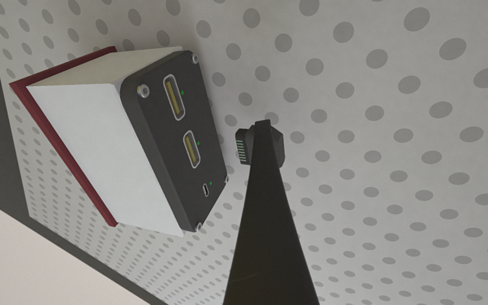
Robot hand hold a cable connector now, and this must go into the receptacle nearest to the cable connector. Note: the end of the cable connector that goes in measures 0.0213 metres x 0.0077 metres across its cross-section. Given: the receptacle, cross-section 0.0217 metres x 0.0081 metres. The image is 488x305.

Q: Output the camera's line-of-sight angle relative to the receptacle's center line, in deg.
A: 57
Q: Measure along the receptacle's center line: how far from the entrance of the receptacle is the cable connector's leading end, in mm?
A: 28 mm
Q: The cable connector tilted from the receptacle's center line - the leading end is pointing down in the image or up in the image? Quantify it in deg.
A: 1 deg up
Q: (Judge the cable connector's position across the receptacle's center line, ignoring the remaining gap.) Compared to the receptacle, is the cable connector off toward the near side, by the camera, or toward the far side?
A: Toward the far side, 5 mm.
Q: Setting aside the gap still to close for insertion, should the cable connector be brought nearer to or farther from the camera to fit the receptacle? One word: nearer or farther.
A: nearer
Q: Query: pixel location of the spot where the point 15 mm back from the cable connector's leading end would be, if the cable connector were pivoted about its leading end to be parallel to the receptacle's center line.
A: [266, 148]
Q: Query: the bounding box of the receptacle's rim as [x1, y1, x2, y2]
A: [183, 130, 200, 168]
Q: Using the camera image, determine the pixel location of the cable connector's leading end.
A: [240, 146]
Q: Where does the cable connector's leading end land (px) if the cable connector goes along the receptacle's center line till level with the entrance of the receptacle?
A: [197, 143]
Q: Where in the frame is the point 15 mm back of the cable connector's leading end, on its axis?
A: [265, 149]
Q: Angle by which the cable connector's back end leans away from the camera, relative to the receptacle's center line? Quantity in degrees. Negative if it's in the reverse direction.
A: -2
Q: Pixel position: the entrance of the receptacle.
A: [192, 149]
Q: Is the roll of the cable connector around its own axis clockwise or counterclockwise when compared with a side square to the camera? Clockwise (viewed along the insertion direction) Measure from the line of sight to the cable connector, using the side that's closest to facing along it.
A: Counterclockwise
